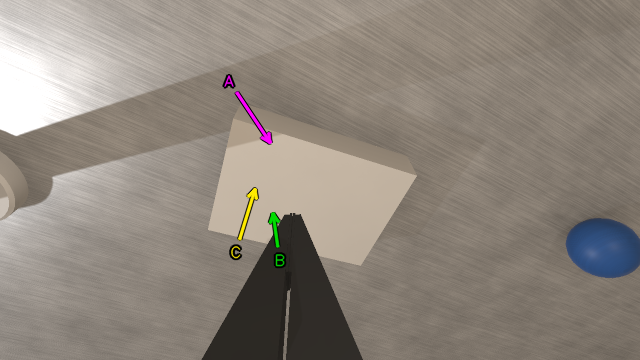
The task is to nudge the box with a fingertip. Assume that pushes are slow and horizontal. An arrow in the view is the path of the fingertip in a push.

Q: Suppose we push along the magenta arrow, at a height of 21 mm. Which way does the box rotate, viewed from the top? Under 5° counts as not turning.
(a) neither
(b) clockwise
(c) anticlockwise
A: c

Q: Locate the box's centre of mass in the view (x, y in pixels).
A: (307, 193)
